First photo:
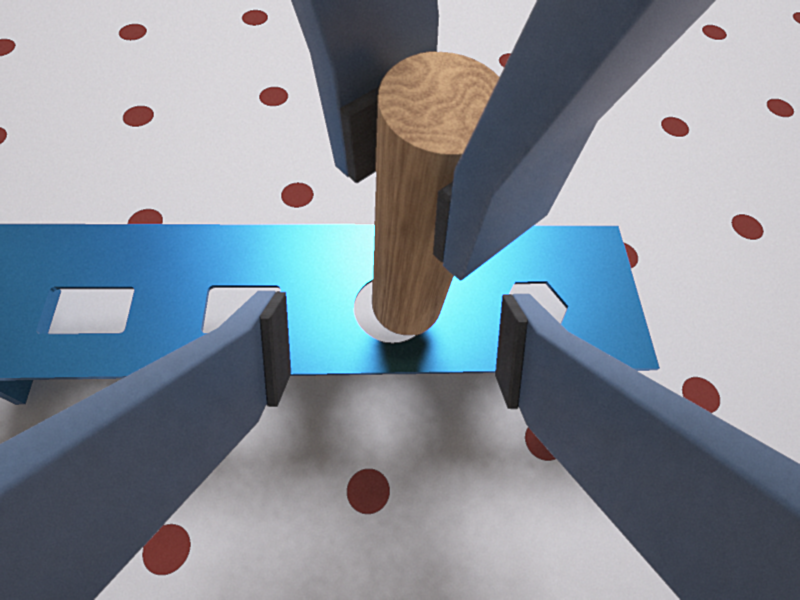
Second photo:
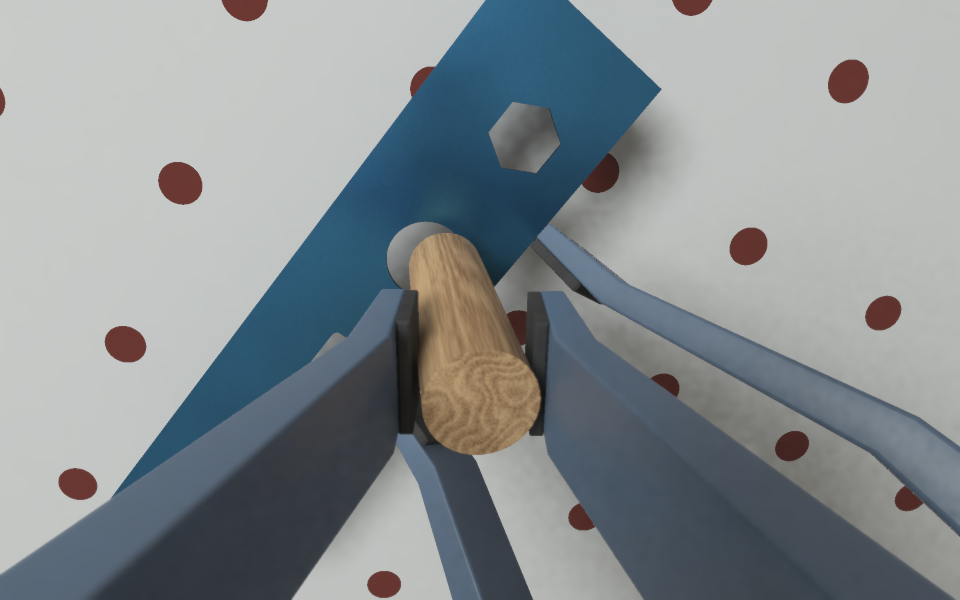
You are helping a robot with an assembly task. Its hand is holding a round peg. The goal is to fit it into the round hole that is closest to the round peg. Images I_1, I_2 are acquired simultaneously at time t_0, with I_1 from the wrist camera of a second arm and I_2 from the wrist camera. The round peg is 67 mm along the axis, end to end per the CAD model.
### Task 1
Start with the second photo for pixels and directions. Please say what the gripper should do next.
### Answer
Tilt the round peg's tail end 3.7 degrees left and 2.4 degrees toward the top of the picture, pivoting on its tip. Move the round peg 5 mm left. Then slide it straight in.
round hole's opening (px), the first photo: (391, 307)
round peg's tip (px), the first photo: (407, 302)
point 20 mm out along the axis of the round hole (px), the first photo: (394, 268)
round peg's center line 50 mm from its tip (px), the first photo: (430, 179)
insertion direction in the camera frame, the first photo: [-0.05, 0.47, 0.88]
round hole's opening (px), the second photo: (426, 260)
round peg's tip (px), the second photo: (445, 268)
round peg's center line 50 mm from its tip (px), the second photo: (468, 355)
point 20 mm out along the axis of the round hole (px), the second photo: (425, 282)
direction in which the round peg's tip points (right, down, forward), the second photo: [-0.13, -0.35, 0.93]
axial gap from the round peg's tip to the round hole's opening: 9 mm
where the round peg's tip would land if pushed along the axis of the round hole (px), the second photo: (444, 258)
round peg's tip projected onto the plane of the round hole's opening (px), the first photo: (404, 318)
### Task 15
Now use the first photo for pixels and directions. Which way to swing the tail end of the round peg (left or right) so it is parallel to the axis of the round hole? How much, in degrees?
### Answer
left, 1.0 degrees
